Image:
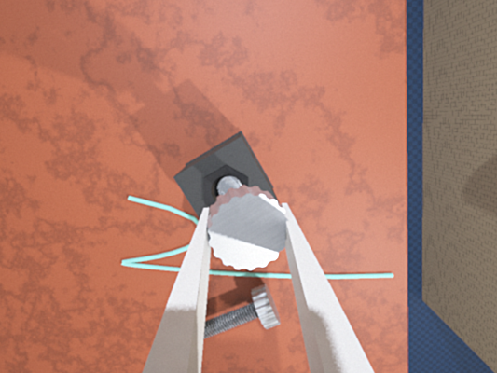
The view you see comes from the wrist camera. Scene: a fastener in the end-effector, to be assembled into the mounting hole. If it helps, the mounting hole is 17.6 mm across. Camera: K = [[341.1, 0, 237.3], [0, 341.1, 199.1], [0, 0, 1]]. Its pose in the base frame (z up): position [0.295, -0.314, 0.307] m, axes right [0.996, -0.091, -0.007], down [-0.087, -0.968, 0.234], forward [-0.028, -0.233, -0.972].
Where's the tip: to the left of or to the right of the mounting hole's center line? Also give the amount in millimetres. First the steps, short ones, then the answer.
Tip at (229, 187), mounting hole at (226, 190)
Gap along the axis ≈ 9.7 mm
Pushed straight in, it lands at (229, 184)
Its miss has a component of 3.3 px to the right
Scale that way ≈ 1.43 px/mm
Offset = 3.3 / 1.43 = 2.3 mm
So: Right, 2.3 mm

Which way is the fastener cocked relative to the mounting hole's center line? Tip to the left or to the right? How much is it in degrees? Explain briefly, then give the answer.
Tip at (229, 187)
50 mm back along its center line: (240, 213)
If it were straight, that would be at (226, 206)
The difference has a component of 14.4 px to the right
At about 1.88 px/mm, that's 14.4 / 1.88 = 7.7 mm
Its tail end leans asin(7.7 / 50) = 9° that way, so its tip points to the left
So: Left, 9°

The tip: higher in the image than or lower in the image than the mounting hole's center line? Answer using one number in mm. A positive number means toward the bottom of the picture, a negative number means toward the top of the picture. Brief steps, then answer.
Tip at (229, 187), mounting hole at (226, 190)
Gap along the axis ≈ 9.7 mm
Pushed straight in, it lands at (229, 184)
Its miss has a component of 6.1 px toward the top of the picture
Scale that way ≈ 1.4 px/mm
Offset = 6.1 / 1.4 = 4.4 mm
So: -4.4

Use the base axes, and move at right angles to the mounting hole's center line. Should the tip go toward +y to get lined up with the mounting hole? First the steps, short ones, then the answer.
Move to the right ≈ -2.3 mm, along [1.00, -0.09, 0.00]
Move toward the bottom of the picture ≈ 4.4 mm, along [-0.09, -1.00, 0.00]
y: -2.3 × -0.09 + 4.4 × -1.0 = -4.2 mm
So: No

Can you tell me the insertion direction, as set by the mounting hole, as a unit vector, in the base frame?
[0.00, 0.00, -1.00]

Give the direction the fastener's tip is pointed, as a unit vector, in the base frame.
[-0.15, 0.09, -0.99]

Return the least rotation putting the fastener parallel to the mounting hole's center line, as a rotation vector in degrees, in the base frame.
[-5, -8, 0]

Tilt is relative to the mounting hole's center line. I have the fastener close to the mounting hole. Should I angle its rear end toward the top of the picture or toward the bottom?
Top
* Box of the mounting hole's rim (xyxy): [213, 178, 238, 202]
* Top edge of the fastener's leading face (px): (229, 176)
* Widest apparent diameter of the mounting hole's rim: 25 px
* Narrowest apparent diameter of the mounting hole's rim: 24 px
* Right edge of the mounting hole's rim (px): (238, 190)
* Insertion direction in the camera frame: [0.01, -0.23, 0.97]
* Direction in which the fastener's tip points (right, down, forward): [-0.15, -0.31, 0.94]
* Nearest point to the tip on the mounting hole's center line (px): (225, 193)
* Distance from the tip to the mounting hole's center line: 5.0 mm
